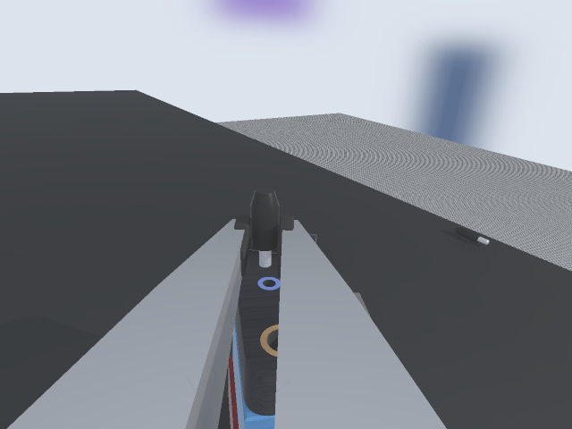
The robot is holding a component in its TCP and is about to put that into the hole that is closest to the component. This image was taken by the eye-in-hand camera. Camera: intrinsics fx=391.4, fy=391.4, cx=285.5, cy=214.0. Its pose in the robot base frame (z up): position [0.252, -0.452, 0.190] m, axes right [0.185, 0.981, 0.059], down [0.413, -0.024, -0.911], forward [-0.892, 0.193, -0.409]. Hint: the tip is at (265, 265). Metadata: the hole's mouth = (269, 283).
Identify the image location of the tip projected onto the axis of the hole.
(270, 263)
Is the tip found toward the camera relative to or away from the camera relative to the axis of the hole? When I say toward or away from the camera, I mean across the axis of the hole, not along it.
Toward
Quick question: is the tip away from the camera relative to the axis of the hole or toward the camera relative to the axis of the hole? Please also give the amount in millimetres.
1.9 mm toward
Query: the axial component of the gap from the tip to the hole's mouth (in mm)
10.8
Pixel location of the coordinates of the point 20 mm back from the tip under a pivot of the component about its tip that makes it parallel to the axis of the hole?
(266, 225)
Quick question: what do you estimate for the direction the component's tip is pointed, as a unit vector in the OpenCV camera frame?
[-0.02, 0.91, 0.42]
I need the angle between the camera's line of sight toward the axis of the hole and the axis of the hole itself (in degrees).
56
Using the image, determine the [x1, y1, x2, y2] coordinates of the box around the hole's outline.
[262, 279, 275, 287]
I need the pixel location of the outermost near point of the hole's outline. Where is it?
(269, 287)
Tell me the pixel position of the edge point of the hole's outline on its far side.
(269, 279)
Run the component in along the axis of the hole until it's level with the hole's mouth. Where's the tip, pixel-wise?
(264, 285)
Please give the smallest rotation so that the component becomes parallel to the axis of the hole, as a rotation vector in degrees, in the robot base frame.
[-2, 0, 0]
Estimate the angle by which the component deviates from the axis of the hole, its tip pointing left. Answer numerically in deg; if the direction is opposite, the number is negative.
-2
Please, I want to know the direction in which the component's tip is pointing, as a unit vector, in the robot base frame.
[0.00, 0.04, -1.00]
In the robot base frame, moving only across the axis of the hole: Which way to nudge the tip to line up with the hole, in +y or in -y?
+y
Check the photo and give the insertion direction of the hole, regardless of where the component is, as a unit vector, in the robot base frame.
[0.00, 0.00, -1.00]
